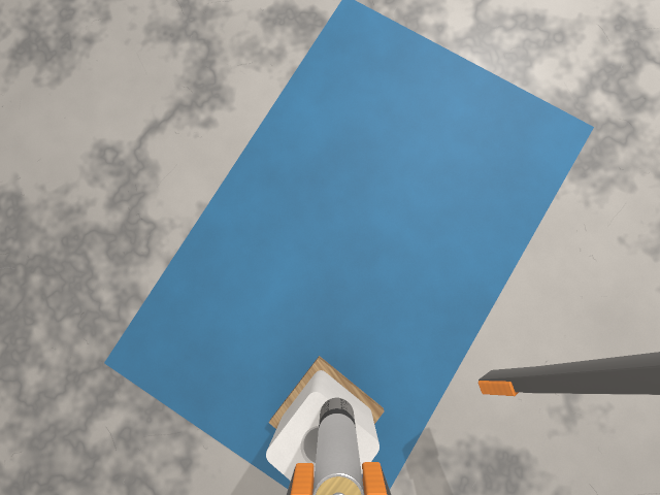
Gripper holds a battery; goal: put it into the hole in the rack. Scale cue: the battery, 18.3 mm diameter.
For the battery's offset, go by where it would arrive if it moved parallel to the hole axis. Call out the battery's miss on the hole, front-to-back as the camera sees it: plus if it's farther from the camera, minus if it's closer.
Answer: -18 mm
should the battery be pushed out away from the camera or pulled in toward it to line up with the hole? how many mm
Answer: pushed out away from the camera, 18 mm
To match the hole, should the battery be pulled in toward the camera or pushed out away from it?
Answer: Pushed out
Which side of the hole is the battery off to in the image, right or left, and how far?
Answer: Right, 7 mm
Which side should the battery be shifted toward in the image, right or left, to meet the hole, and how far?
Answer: Left, 7 mm
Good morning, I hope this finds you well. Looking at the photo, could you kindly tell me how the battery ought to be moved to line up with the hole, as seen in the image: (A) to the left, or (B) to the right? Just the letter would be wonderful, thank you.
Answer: A
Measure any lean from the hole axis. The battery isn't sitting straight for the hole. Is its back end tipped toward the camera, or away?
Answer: Away
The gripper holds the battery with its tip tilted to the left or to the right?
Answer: The tip is tilted to the left.
